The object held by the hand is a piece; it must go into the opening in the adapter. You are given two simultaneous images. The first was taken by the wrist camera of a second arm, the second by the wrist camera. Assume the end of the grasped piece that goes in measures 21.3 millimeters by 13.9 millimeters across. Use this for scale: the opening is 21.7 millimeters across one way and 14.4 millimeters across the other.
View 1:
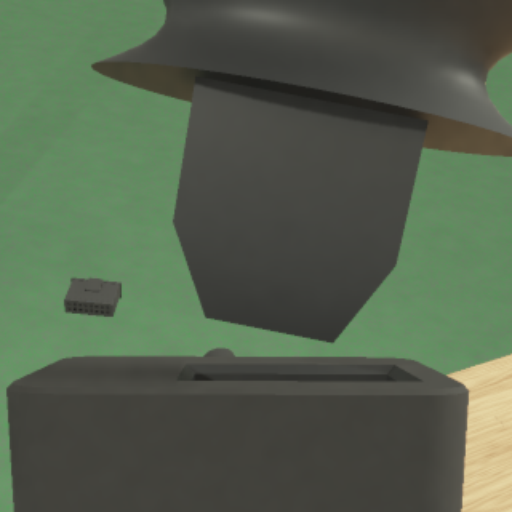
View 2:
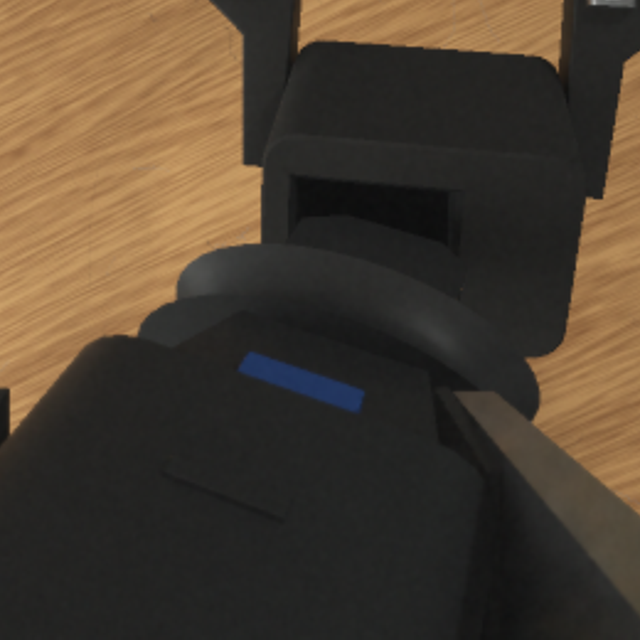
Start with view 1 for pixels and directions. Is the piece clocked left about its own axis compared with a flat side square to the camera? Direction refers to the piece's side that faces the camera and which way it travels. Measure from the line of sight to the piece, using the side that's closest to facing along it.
yes

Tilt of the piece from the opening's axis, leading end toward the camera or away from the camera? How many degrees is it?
away, 1°

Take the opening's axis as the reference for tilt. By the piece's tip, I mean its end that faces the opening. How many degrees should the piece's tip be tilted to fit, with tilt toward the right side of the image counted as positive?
10°

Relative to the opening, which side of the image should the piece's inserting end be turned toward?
Right

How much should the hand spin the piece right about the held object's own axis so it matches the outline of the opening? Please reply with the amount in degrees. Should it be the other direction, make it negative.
+6

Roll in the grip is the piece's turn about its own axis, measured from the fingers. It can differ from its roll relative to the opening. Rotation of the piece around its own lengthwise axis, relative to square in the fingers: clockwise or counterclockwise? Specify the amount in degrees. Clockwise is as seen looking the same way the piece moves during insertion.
clockwise, 7°
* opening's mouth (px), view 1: [295, 372]
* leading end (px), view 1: [272, 327]
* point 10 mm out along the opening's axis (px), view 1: [296, 273]
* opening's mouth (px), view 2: [372, 233]
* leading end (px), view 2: [388, 255]
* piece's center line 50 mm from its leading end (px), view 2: [267, 520]
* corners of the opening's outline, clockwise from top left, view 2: [296, 180], [457, 196], [448, 286], [293, 268]
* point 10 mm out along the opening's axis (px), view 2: [367, 274]
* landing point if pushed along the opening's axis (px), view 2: [390, 237]
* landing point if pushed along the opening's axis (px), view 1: [271, 371]

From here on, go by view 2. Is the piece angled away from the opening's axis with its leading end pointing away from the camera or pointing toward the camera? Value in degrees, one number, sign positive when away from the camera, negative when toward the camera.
+2

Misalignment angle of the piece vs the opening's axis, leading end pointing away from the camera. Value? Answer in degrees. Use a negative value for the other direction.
+2
